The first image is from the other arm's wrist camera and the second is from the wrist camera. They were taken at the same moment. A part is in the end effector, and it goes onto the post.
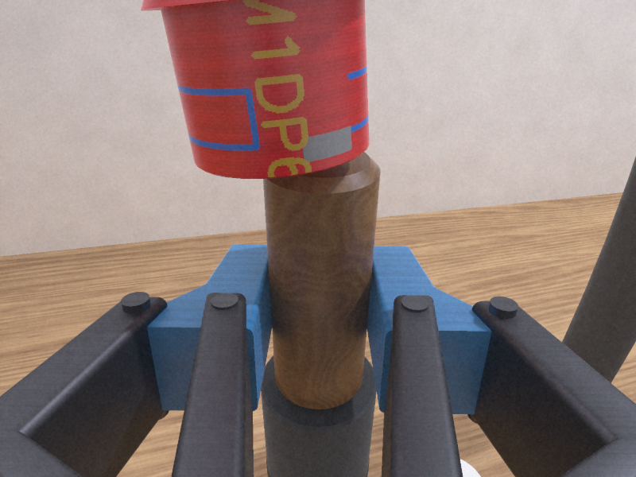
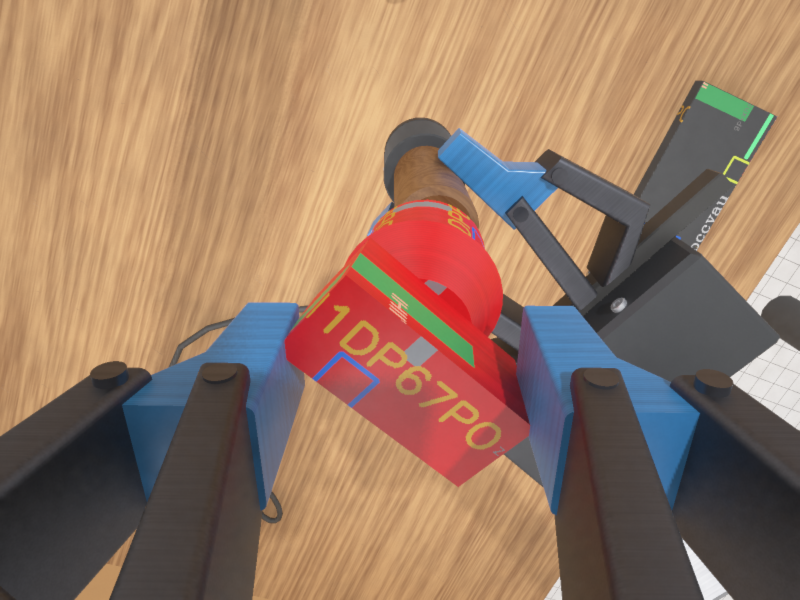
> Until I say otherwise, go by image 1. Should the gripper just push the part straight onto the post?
No. Swing the part's rear end 5.2° right and 3.7° closer to the camera, pivoting on its leading end. Shift the part 7.1 mm right and 1.9 mm farther from the camera. Then slide it straight on.
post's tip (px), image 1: (321, 158)
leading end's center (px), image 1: (282, 148)
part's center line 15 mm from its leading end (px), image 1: (271, 59)
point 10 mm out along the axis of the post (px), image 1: (322, 104)
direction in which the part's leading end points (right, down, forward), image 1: [0.08, 0.88, 0.46]
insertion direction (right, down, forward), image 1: [-0.01, 0.86, 0.51]
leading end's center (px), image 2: (425, 257)
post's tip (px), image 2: (437, 229)
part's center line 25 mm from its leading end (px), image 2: (419, 301)
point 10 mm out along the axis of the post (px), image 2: (440, 242)
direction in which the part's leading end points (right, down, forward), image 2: [0.09, -0.45, 0.89]
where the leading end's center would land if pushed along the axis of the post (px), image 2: (425, 253)
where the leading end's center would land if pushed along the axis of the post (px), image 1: (283, 162)
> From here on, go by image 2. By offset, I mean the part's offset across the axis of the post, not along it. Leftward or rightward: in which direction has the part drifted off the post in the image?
Leftward
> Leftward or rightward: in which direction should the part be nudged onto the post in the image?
Rightward
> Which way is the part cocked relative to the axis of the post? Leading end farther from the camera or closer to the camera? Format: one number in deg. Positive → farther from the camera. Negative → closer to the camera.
-0.4
